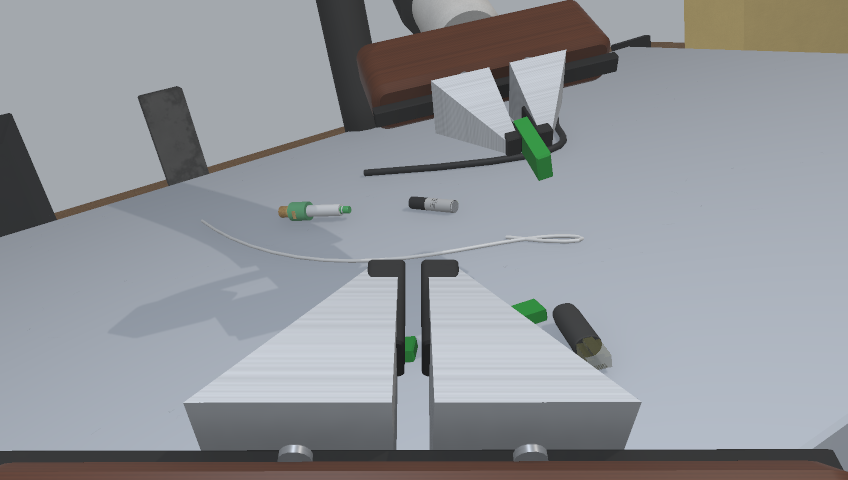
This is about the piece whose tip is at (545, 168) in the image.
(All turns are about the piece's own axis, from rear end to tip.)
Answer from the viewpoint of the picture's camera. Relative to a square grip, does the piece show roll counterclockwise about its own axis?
Yes
